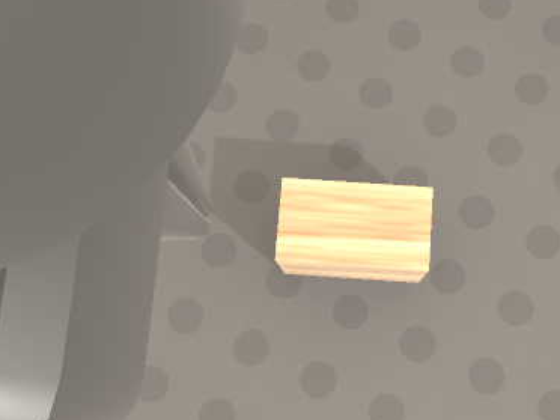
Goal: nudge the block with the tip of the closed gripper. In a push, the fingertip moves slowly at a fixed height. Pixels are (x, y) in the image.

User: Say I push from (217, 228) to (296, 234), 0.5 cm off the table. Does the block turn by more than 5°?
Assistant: No.
